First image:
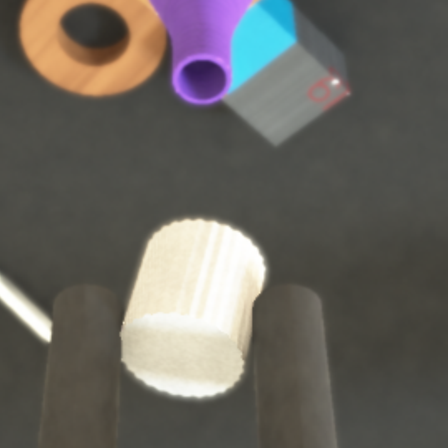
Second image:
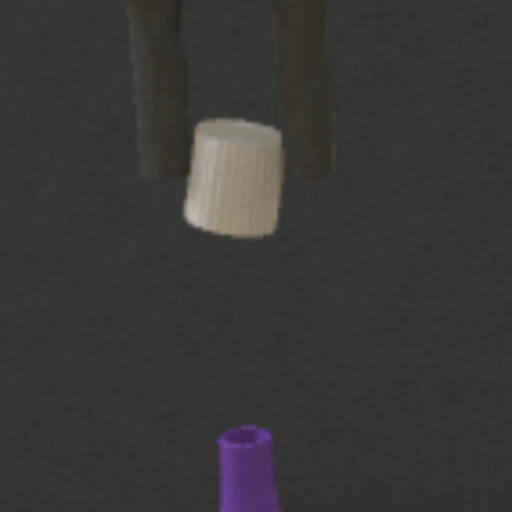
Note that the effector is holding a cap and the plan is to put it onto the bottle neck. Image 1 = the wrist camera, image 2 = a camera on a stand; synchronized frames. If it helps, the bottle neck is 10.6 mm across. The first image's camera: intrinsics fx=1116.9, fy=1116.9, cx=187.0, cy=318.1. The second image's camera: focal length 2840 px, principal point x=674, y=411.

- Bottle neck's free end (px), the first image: x=202, y=80
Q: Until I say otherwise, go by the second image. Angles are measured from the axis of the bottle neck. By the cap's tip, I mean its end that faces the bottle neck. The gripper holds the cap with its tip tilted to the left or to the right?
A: The tip is tilted to the left.
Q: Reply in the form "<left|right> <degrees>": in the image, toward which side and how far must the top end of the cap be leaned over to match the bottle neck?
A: left 11
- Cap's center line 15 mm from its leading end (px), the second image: x=240, y=148
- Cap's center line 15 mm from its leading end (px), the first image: x=184, y=339
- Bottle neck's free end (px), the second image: x=245, y=436
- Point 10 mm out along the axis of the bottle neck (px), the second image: x=241, y=390
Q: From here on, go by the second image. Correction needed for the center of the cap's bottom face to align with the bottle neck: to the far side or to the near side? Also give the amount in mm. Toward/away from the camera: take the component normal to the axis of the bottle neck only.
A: 0 mm
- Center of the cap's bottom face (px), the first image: x=204, y=263
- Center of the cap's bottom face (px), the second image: x=230, y=221
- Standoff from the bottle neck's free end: 45 mm
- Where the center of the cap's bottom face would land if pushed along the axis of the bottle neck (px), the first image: x=202, y=82
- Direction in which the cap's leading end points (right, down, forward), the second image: [-0.18, 0.92, 0.34]
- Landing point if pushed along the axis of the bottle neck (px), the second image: x=245, y=435
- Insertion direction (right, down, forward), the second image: [0.01, 0.94, 0.35]
